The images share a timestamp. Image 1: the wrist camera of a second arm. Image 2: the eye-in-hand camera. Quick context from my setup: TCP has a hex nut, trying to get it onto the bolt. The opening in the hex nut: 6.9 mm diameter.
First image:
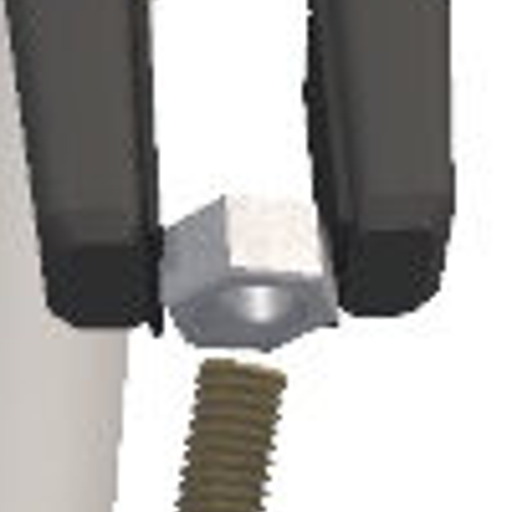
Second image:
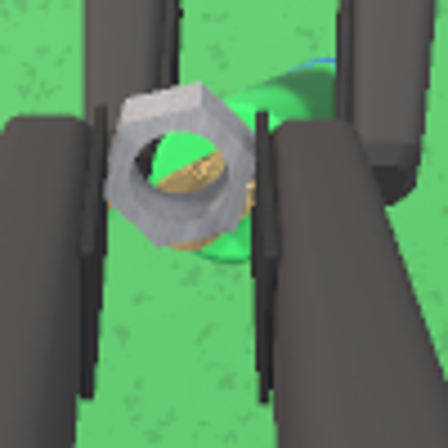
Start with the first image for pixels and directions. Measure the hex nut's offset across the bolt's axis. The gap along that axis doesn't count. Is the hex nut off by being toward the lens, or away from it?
Toward the lens, 4.9 mm.
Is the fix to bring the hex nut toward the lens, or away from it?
Away from the lens, 4.9 mm.
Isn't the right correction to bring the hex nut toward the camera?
No
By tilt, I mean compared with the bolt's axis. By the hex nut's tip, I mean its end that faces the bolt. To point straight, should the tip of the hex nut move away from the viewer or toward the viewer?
away
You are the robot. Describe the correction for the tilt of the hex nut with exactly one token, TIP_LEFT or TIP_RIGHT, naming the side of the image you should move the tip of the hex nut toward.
TIP_LEFT
